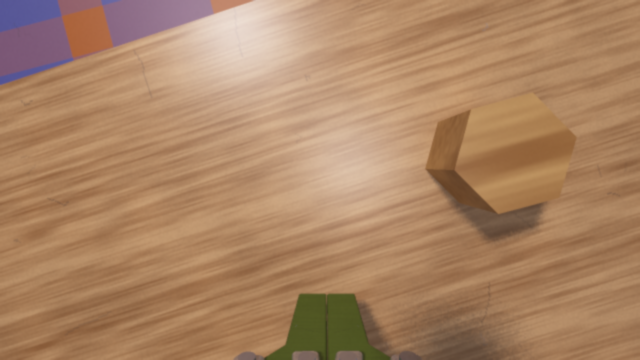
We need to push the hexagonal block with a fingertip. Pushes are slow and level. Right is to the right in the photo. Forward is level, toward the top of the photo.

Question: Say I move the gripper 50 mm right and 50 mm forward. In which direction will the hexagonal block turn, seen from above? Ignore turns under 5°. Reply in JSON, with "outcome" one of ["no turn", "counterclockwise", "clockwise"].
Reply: {"outcome": "no turn"}
